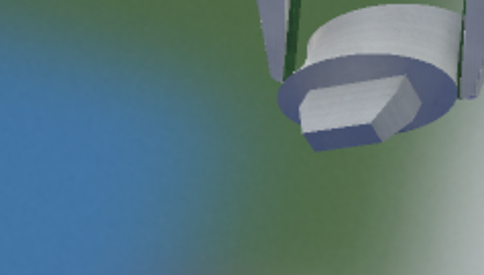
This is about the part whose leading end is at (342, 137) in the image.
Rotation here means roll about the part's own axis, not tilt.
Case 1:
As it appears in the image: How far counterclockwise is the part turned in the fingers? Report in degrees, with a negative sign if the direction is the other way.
16
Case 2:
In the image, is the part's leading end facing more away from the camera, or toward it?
toward
